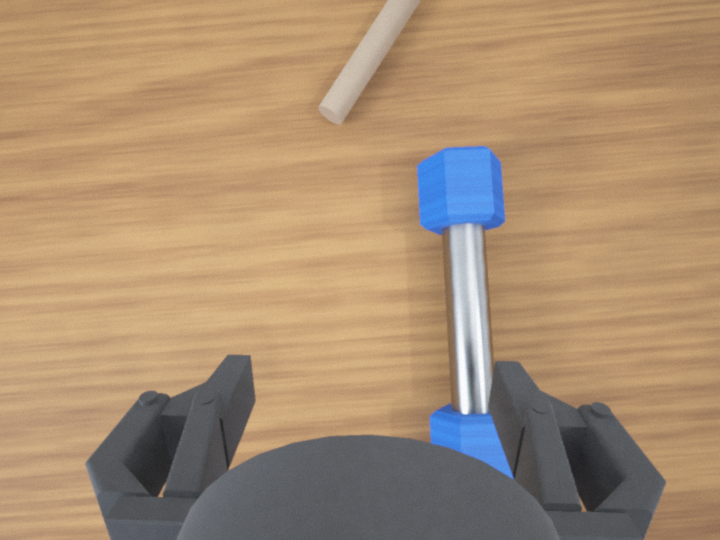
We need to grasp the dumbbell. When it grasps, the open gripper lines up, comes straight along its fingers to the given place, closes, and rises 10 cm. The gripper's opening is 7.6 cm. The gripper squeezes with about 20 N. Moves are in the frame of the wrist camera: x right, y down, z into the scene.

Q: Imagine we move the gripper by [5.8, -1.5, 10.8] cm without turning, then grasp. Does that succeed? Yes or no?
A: Yes

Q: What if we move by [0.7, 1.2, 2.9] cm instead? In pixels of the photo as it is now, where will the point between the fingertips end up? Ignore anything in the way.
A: [386, 393]

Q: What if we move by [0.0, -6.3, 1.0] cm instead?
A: [370, 192]
